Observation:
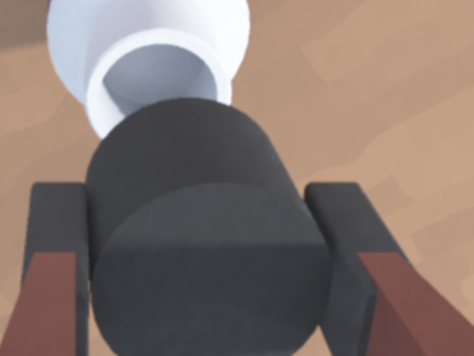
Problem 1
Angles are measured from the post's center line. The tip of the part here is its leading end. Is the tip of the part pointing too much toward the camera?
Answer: No
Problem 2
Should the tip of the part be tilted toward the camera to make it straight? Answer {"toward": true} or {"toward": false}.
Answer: {"toward": true}
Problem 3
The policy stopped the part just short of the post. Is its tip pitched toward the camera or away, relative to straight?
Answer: Its tip is pitched away from the camera.
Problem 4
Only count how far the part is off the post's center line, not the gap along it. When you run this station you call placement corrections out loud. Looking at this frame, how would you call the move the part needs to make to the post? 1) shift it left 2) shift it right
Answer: 1
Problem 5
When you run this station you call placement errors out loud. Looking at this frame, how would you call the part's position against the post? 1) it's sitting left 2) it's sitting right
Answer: 2
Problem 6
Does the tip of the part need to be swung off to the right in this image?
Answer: Yes.
